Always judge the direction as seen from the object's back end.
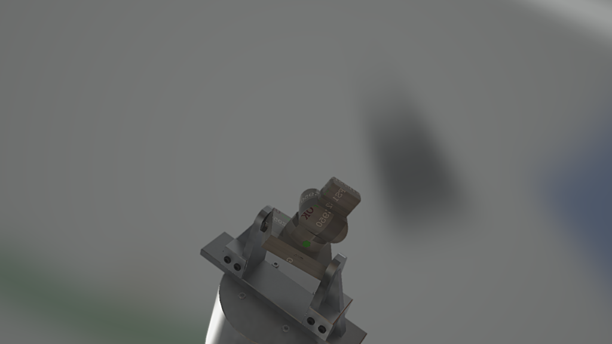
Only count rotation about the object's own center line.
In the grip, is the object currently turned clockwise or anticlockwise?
Clockwise
